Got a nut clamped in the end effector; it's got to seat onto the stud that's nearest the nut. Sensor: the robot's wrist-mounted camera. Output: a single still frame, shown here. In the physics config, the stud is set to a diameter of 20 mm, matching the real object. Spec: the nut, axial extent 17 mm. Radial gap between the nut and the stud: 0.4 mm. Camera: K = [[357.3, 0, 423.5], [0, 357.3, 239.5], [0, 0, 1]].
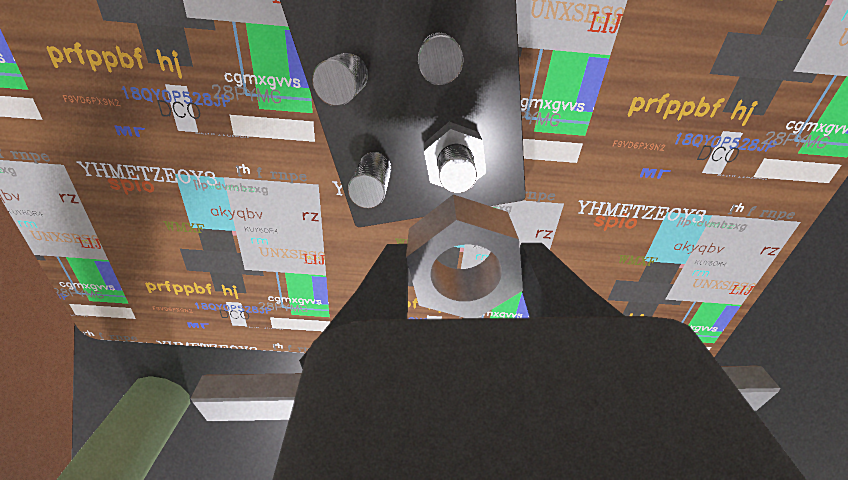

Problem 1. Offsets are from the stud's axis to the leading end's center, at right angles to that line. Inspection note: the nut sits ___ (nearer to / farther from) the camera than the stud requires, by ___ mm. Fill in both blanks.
Nearer to, 3.7 mm

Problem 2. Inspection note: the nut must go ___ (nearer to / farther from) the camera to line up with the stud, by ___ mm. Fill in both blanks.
Farther from, 3.7 mm

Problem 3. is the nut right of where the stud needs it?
no
